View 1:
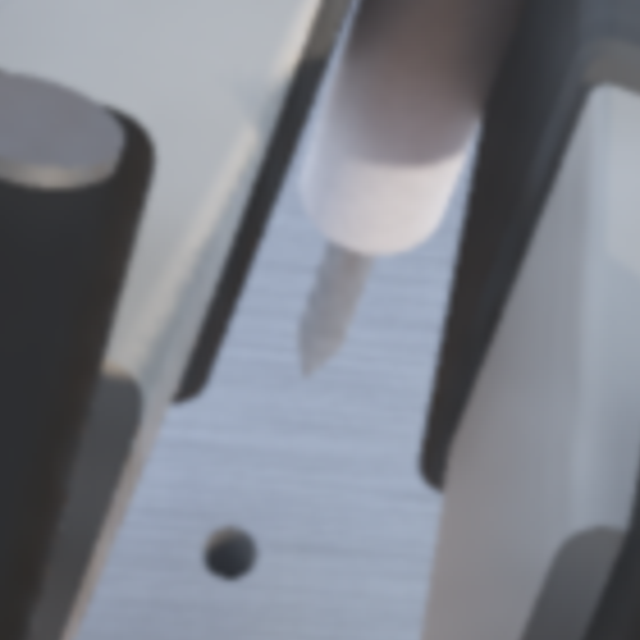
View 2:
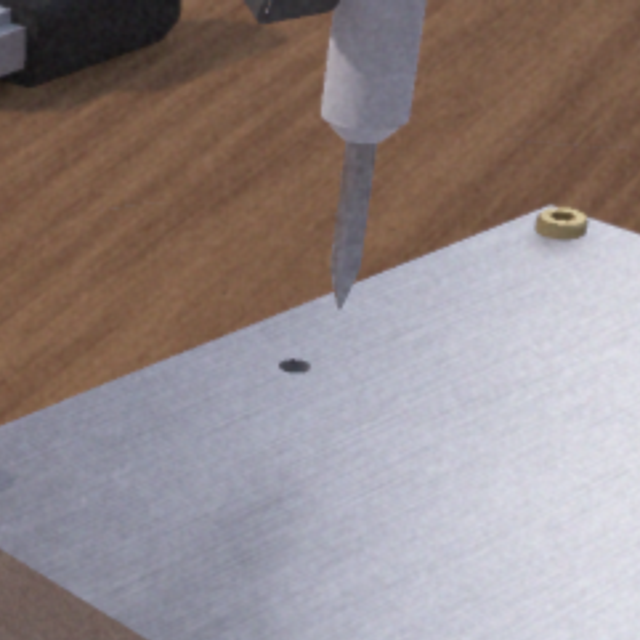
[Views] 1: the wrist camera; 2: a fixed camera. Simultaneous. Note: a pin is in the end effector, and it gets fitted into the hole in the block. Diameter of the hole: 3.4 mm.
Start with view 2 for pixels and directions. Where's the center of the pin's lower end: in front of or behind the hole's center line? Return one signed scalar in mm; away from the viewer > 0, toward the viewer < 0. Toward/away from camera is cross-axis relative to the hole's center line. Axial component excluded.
-6

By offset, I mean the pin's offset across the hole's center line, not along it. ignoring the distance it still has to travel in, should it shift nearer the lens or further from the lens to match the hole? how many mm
further from the lens, 6 mm

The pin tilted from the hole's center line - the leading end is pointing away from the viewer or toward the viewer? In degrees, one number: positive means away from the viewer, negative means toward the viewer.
-1
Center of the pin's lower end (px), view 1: (306,375)
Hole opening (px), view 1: (230,553)
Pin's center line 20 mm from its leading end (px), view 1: (374,185)
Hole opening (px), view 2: (294,366)
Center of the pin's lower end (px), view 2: (339,308)
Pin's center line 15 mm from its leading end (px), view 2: (358,161)
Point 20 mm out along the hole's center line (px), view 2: (314,183)
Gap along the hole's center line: 10 mm
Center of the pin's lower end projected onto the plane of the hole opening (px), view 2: (329,395)
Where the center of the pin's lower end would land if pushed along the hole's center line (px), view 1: (274,453)

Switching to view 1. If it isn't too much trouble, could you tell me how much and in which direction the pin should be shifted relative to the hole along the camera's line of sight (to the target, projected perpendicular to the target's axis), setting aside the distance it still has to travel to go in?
7 mm toward the camera

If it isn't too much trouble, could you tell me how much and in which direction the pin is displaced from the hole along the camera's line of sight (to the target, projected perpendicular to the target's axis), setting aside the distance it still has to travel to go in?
7 mm away from the camera
